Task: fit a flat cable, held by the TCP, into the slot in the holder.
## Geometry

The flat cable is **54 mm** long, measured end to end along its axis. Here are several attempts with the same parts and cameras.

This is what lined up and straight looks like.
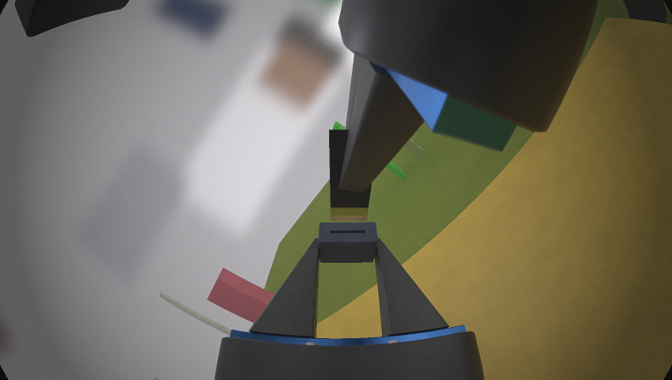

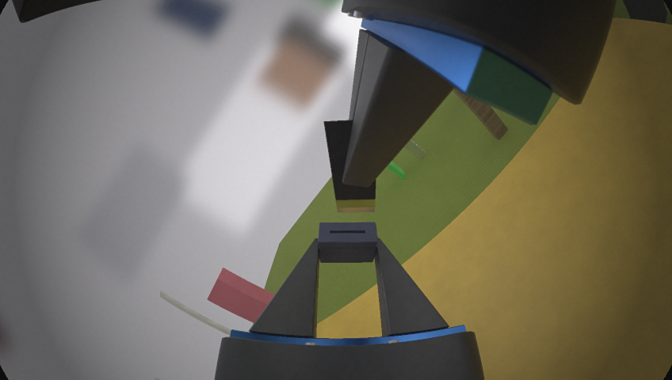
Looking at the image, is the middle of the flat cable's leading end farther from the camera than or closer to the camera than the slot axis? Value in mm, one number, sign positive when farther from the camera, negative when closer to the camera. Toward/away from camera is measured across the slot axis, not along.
0
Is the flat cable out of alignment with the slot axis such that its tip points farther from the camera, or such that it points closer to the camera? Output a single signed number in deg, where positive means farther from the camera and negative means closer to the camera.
+5
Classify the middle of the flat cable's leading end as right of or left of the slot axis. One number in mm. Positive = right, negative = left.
+4
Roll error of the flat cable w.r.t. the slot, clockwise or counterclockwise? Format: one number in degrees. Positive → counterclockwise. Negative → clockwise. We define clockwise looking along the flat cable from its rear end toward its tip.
-4
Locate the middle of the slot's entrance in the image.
(348, 231)
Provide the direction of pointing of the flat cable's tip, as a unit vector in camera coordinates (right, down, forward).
[0.10, 0.67, 0.73]
